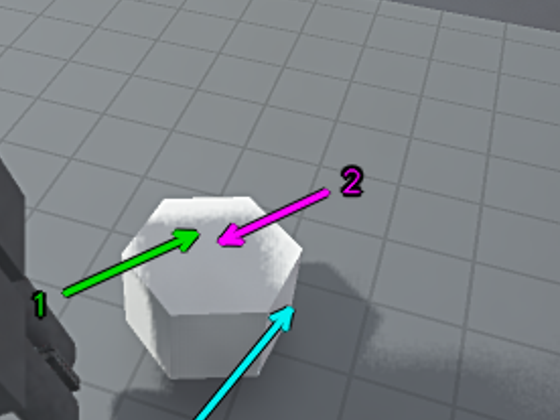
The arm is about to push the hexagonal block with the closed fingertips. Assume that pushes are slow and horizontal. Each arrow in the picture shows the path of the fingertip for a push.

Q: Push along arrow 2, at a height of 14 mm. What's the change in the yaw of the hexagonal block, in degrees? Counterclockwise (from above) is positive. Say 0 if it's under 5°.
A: 12

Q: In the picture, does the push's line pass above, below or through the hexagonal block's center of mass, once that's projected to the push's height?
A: Above it

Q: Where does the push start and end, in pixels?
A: From (325, 192) to (222, 241)
